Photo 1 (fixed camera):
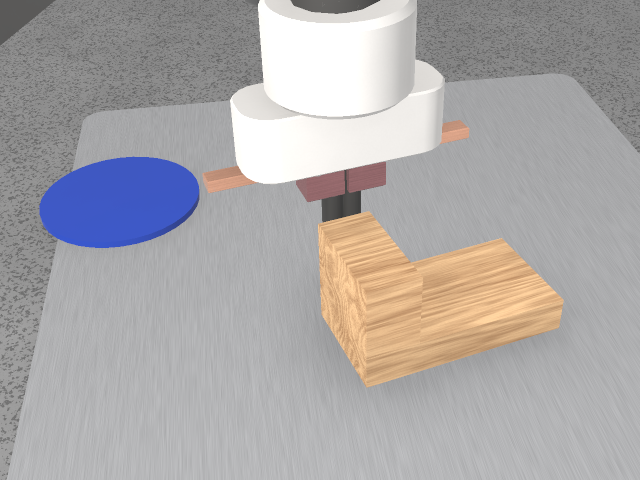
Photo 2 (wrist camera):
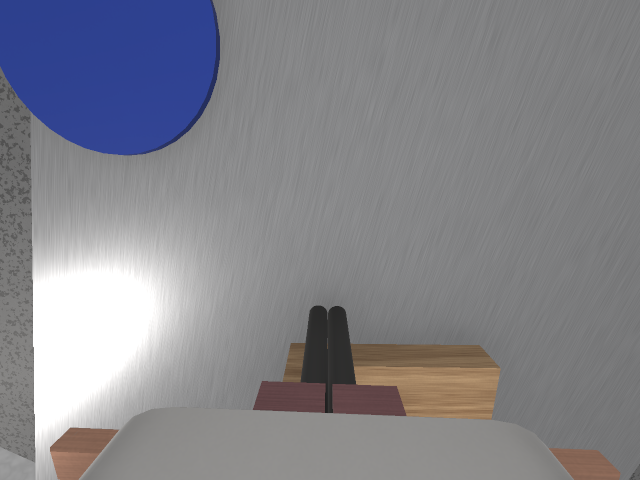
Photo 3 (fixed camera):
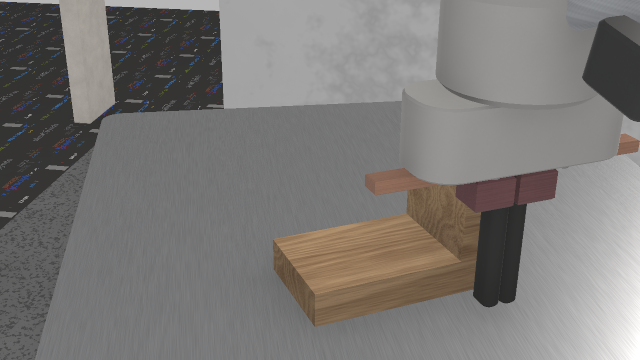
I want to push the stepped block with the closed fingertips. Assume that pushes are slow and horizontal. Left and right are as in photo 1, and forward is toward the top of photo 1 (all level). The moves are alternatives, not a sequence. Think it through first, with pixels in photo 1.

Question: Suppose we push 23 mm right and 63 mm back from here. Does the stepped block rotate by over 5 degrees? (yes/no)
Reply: Center of mass: (415, 299)
Path: (342, 270) to (394, 352)
Looking along the push, its line passes 19 mm right of the center of mass.
Pushing on the right turns it counterclockwise.
Answer: yes

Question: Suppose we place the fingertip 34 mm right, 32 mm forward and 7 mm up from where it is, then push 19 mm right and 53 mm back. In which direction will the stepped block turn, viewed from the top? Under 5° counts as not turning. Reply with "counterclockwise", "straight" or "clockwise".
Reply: Center of mass: (415, 299)
Path: (402, 223) to (449, 283)
Looking along the push, its line passes 23 mm left of the center of mass.
Pushing on the left turns it clockwise.
Answer: clockwise

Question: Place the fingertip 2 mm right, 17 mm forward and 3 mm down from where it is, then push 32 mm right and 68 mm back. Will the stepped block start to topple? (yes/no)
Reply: Center of mass: (415, 299)
Path: (345, 255) to (415, 339)
The push is 4 mm up, and the edge of the base is 29 mm past the center of mass.
Tipping takes table friction over about 7.2, and most tables have less.
Answer: no
